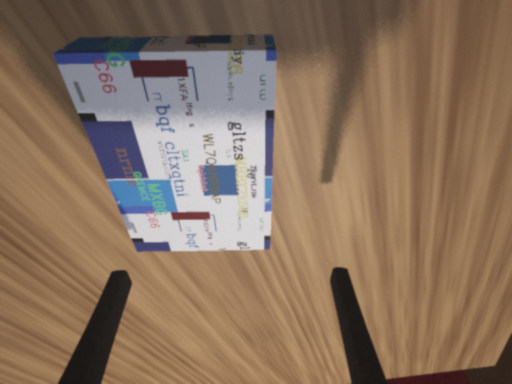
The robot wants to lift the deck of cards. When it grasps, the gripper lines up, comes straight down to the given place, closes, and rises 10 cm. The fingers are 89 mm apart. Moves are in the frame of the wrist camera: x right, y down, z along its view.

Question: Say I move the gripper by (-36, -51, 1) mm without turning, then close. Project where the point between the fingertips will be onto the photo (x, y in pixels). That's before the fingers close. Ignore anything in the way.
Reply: (151, 160)

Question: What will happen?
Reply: A finger hits the deck of cards on the way in.

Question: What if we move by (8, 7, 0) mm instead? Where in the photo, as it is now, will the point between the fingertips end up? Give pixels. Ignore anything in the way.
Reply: (249, 290)

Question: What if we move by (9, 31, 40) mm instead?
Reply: (252, 309)
